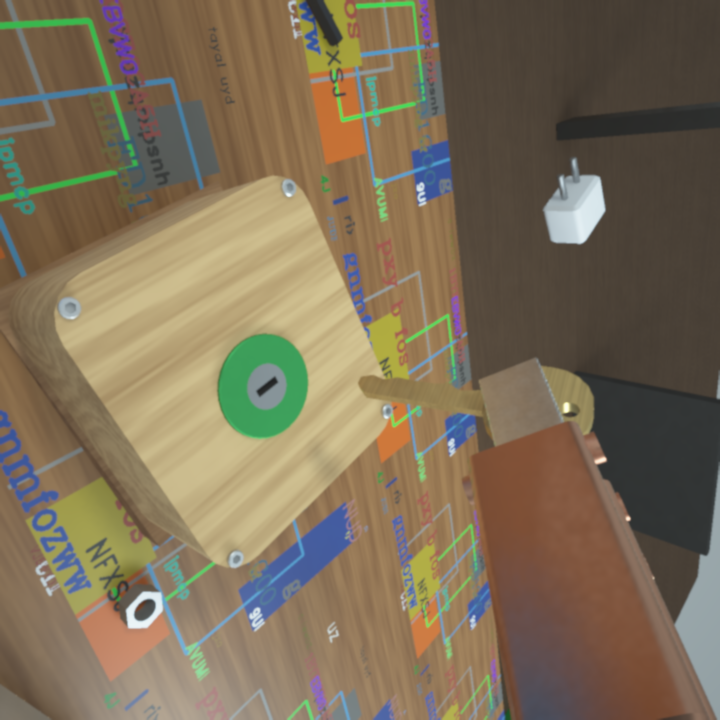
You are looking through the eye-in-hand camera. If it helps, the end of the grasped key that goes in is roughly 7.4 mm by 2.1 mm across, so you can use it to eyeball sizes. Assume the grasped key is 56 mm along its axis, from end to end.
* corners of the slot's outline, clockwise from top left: (255, 390), (274, 375), (278, 382), (259, 397)
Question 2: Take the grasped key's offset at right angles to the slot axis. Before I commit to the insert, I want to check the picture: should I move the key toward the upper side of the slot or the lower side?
Move it toward the lower side in the picture.
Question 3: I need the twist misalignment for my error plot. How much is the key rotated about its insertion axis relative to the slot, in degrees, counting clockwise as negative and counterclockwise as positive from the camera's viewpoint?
11°
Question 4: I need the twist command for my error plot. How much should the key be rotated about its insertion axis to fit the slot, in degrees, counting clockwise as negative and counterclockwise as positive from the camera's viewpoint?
-11°
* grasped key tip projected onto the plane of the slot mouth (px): (286, 372)
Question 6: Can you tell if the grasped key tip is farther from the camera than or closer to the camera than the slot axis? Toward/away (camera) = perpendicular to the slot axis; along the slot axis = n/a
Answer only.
farther
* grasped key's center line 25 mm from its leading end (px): (454, 396)
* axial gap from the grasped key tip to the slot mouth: 32.3 mm
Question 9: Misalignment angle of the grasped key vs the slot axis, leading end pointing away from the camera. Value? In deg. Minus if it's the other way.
-21
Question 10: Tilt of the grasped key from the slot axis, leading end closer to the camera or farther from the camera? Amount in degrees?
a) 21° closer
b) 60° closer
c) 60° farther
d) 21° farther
a
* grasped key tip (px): (360, 382)
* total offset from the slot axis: 7.8 mm
